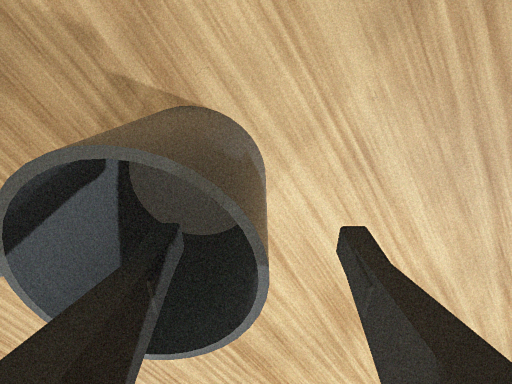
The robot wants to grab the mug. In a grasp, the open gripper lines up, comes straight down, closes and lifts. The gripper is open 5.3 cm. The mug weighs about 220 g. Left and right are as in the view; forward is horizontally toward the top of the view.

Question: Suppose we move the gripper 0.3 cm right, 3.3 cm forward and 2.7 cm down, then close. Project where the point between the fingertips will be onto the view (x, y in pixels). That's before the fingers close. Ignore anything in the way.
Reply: (267, 125)

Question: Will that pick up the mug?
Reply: No
